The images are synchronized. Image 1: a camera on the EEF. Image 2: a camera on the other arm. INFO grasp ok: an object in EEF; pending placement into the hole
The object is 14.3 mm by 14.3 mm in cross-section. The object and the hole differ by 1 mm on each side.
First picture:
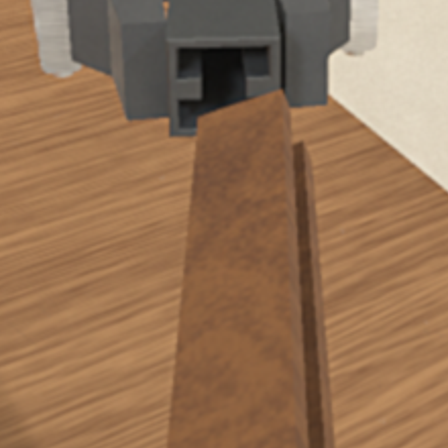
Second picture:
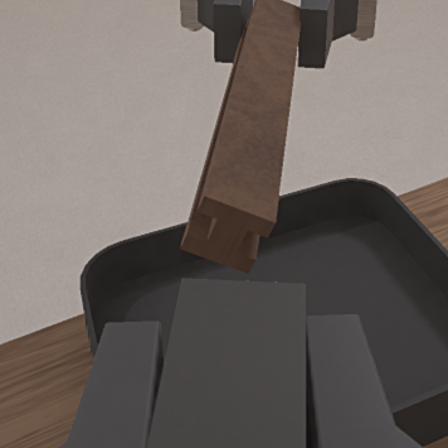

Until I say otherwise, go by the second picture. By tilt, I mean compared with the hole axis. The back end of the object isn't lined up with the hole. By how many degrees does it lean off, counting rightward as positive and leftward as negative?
+3°
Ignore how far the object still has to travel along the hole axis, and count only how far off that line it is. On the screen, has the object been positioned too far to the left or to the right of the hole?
It has been positioned too far to the left.
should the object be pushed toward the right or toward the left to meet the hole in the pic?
toward the right
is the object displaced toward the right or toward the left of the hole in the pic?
toward the left
